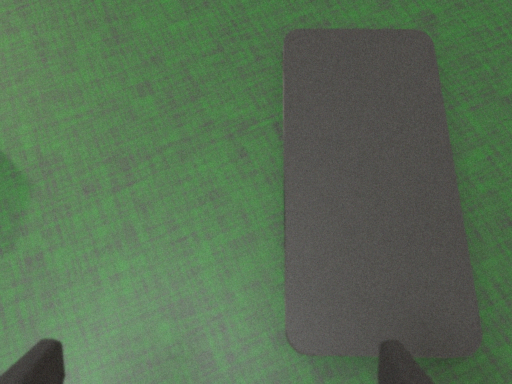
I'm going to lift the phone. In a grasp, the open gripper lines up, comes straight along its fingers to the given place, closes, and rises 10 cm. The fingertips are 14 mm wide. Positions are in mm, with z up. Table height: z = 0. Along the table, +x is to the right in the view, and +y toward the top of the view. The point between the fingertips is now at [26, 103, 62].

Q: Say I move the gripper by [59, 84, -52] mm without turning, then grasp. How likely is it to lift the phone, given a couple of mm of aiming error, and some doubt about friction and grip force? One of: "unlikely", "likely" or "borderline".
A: borderline

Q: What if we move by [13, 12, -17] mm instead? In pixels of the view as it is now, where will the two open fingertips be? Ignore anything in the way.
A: [134, 319] and [403, 320]

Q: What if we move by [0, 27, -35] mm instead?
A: [113, 284] and [345, 285]
